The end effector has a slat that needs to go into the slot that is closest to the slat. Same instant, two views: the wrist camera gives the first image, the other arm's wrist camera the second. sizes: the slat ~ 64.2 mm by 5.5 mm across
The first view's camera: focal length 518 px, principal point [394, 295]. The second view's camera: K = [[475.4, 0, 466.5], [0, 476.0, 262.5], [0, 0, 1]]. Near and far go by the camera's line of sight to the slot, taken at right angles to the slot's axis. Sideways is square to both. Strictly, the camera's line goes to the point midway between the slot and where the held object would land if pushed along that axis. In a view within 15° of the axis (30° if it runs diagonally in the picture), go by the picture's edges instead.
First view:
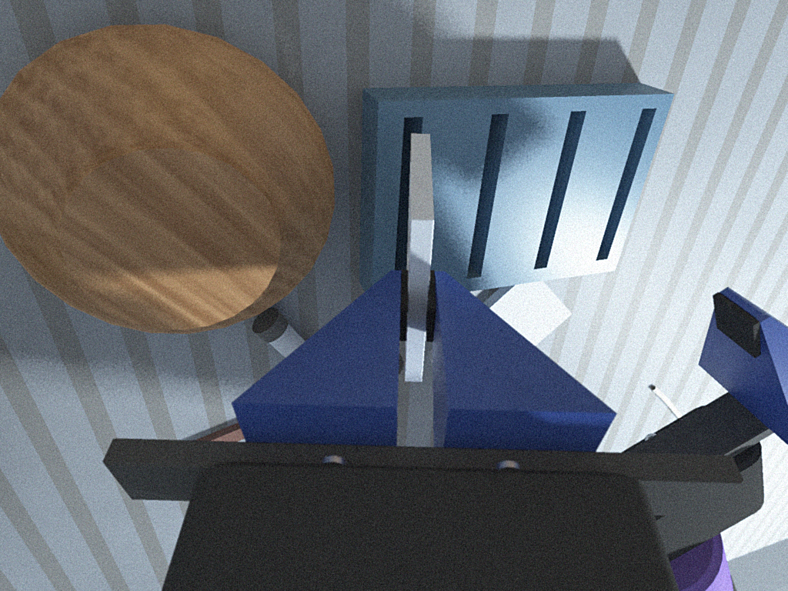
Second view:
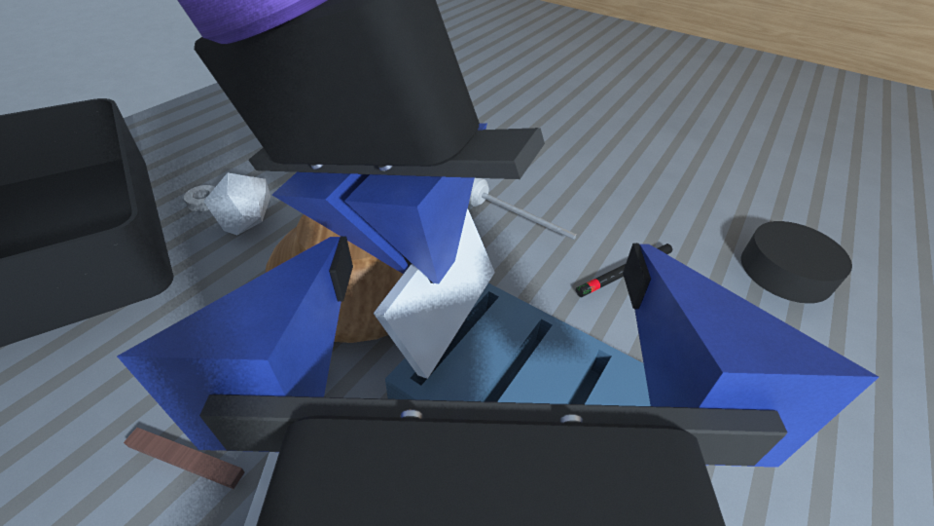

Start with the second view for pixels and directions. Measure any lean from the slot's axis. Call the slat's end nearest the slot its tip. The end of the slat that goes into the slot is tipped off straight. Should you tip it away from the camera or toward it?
away
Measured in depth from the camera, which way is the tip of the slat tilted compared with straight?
Toward the camera
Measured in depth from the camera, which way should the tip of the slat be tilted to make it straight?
Away from the camera
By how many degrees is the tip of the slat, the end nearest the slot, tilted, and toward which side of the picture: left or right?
22° to the right
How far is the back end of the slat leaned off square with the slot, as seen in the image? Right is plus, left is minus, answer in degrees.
-22°
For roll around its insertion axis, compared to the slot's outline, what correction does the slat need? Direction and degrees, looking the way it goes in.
Clockwise 4°
